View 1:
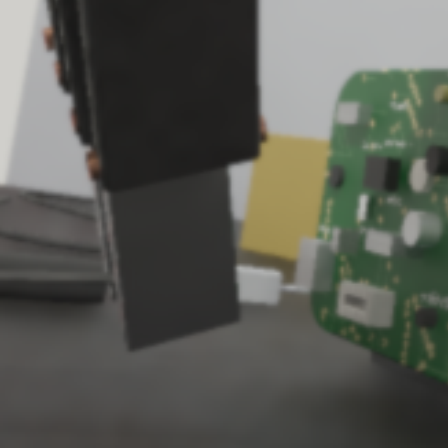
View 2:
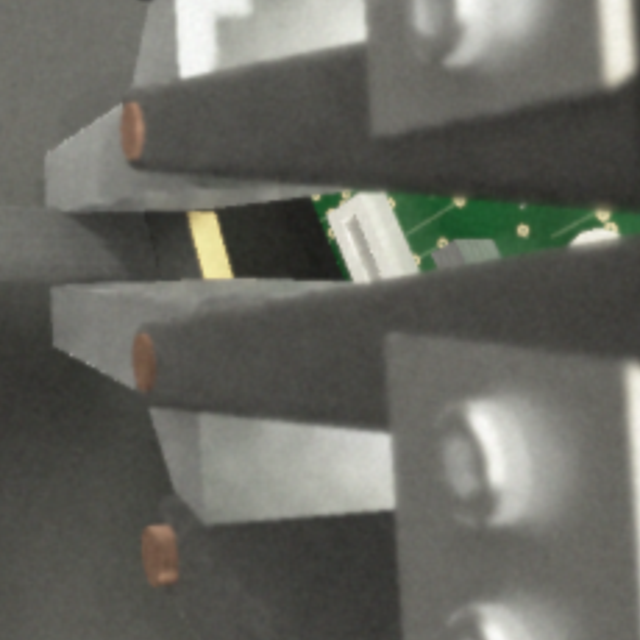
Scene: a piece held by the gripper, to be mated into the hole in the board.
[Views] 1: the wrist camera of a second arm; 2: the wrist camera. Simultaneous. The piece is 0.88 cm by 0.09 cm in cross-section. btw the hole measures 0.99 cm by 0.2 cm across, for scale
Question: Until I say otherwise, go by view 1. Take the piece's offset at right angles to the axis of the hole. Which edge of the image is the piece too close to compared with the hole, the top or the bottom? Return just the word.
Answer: top
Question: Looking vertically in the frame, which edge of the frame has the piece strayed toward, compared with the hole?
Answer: The top edge
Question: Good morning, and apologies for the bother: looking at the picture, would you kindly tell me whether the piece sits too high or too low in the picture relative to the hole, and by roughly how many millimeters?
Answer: Too high, by 2.5 mm
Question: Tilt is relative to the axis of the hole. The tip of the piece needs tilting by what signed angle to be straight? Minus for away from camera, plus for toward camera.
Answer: -4°
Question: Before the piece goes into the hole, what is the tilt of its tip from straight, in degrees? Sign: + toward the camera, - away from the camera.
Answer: +4°
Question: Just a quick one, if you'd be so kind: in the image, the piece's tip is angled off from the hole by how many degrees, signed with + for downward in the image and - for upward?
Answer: -3°
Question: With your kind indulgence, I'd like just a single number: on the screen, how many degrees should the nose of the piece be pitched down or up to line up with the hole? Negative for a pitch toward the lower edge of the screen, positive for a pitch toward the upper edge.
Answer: -3°
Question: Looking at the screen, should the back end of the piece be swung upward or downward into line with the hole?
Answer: upward
